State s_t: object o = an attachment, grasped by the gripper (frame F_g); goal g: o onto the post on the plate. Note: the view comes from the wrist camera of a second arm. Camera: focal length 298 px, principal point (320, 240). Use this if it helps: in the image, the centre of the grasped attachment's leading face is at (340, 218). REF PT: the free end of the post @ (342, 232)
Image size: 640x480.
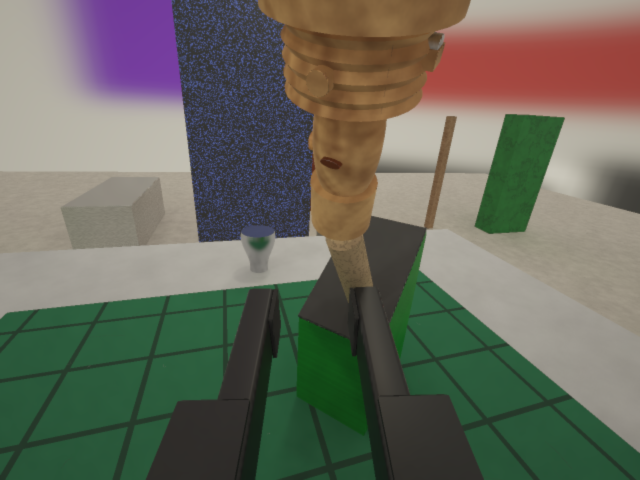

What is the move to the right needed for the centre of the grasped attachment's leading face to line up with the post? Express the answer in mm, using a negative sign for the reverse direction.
-0.6
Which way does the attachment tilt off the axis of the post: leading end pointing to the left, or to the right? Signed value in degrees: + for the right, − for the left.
-14
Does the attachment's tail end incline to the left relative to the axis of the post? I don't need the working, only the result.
No
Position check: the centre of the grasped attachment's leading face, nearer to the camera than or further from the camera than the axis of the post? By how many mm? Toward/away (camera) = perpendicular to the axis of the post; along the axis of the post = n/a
4.5 mm nearer
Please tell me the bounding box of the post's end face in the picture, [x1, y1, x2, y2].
[328, 221, 357, 244]
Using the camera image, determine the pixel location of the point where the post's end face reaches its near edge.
(345, 243)
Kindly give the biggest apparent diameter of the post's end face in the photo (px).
29
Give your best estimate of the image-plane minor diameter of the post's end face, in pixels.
22
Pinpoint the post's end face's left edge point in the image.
(329, 236)
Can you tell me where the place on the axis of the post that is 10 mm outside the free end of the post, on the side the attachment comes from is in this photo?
(338, 217)
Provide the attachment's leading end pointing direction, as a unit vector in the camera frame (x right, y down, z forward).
[-0.01, 0.63, 0.78]
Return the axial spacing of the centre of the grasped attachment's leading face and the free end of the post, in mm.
14.1
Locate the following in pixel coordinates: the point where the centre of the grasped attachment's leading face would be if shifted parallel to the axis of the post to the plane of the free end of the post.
(346, 240)
